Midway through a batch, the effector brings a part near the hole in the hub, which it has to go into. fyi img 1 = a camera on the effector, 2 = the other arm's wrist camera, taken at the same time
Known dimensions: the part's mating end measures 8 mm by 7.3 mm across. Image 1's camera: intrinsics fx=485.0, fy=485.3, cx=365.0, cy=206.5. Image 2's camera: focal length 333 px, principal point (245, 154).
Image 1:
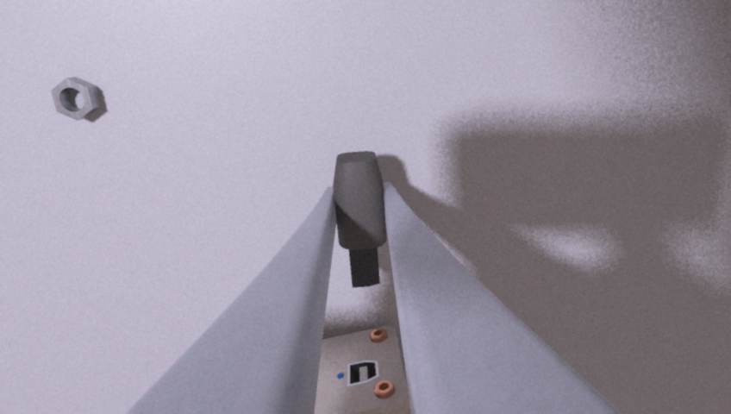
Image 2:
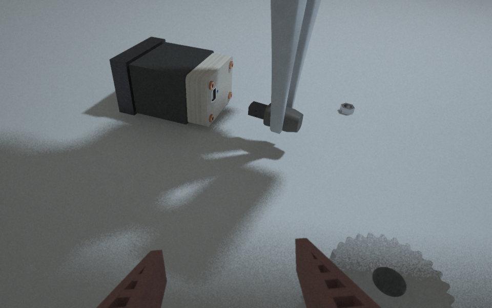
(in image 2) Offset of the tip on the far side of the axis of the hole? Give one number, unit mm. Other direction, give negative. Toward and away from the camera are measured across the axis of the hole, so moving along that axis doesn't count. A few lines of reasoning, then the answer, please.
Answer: Image 2: tip at (250, 108), hole at (213, 95)
Image 1: tip at (366, 279), hole at (362, 371)
Let g be the gap along the axis, d the offset away from image 2's camera, and s the offset downward in image 2
s ≈ 3.6 mm
In image 2 it looks 24.9 mm out along the axis: 0.94 g + 0.34 d = 24.9
In image 1 it looks 7.3 mm across the axis (right is positive): -0.79 d + 0.61 s = 7.3
Solving: g = 28.8 mm, d = -6.5 mm
Answer: -6.5
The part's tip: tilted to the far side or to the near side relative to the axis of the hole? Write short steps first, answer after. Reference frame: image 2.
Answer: If it were straight, the part would be seen about 77° from end-on
It's seen about 69° from end-on
Its tail end leans 77 - 69 = 8° to the near side, so its tip points to the far side
Answer: far side
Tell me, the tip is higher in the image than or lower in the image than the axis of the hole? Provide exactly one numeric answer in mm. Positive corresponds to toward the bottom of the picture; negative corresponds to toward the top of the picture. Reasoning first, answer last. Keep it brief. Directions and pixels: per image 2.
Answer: Tip at (250, 108), hole at (213, 95)
Gap along the axis ≈ 28.8 mm
Pushed straight in, it lands at (209, 99)
Its miss has a component of 5.5 px toward the bottom of the picture
Scale that way ≈ 1.5 px/mm
Offset = 5.5 / 1.5 = 3.7 mm
Answer: 3.7
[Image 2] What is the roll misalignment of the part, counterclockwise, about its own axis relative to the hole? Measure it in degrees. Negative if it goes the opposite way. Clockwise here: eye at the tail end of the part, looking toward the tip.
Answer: -2
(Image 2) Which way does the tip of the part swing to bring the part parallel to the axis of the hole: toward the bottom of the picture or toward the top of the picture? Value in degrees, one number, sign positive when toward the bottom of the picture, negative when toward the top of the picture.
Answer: 4
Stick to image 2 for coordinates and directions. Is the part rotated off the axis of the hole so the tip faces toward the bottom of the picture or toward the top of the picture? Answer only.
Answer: up
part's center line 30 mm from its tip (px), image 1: (357, 172)
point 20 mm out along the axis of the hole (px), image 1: (346, 313)
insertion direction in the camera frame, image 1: [0.22, 0.92, 0.33]
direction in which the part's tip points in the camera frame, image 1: [0.07, 0.94, 0.34]
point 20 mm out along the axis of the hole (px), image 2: (241, 101)
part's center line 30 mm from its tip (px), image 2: (294, 121)
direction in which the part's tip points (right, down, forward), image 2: [-0.89, -0.31, 0.33]
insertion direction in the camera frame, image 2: [-0.95, -0.23, 0.21]
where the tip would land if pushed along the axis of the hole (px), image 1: (387, 366)
